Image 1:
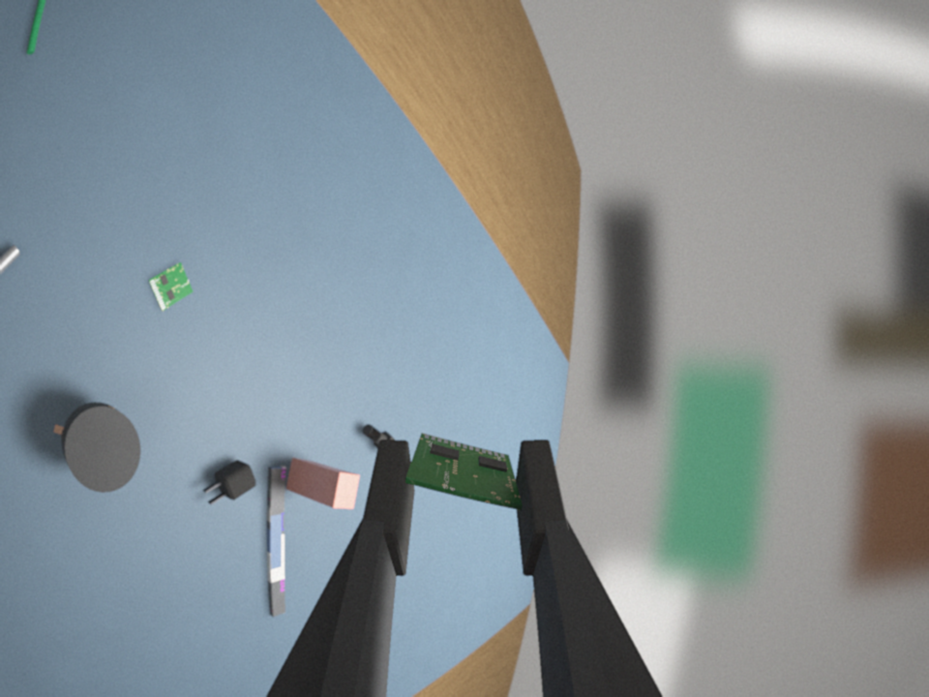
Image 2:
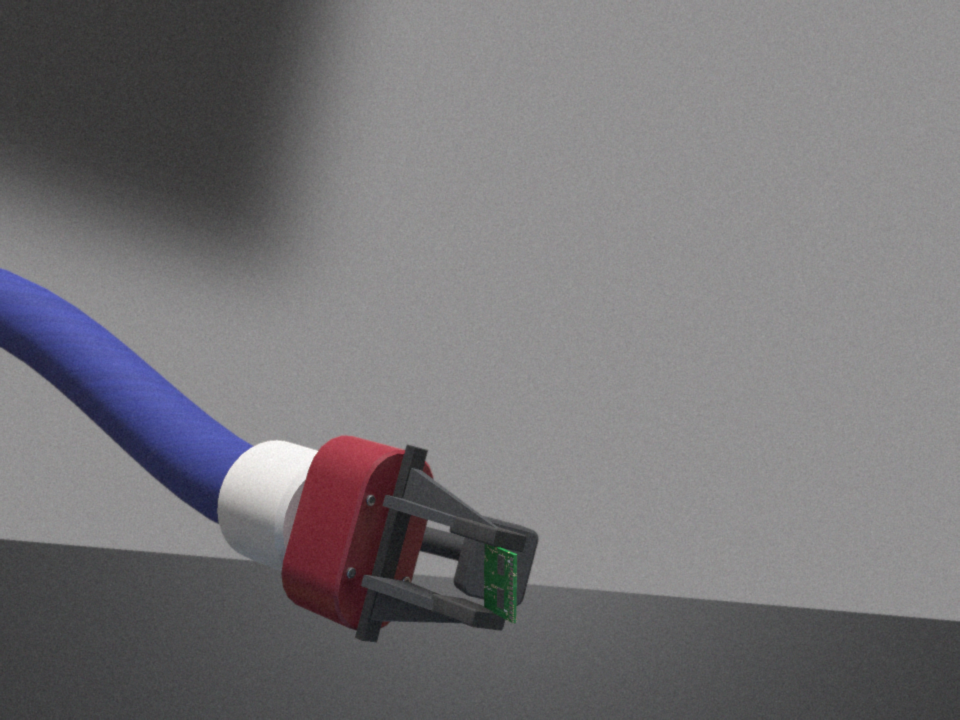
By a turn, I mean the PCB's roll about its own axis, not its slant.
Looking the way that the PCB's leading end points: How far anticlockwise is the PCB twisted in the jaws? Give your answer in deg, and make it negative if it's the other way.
-15
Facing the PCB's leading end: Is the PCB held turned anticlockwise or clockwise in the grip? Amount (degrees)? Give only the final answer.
anticlockwise, 15°
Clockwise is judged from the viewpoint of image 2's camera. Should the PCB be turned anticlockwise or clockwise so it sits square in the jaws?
clockwise
